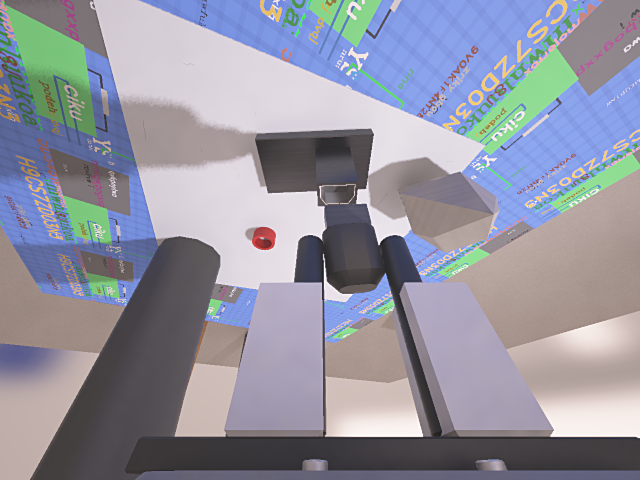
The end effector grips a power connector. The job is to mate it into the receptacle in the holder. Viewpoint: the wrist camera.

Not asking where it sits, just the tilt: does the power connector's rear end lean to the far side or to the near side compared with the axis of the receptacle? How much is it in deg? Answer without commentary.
Far side, 12°

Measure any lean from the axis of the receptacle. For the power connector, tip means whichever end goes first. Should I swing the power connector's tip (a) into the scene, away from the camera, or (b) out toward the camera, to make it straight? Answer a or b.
a

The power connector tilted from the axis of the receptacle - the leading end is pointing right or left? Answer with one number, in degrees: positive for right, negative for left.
-1

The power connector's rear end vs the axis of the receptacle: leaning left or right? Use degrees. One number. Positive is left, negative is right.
-1

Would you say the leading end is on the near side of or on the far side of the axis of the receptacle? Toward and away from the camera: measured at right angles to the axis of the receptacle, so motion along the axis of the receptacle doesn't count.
Near side

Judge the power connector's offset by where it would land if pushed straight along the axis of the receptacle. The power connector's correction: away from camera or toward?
Away from the camera.

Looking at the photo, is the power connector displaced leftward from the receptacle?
No

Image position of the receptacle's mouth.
(337, 194)

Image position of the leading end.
(344, 212)

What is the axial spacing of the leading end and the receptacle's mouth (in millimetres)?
34.4 mm

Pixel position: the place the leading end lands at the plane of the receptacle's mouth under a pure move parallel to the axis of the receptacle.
(338, 179)

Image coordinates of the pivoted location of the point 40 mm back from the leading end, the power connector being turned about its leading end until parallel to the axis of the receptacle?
(353, 271)
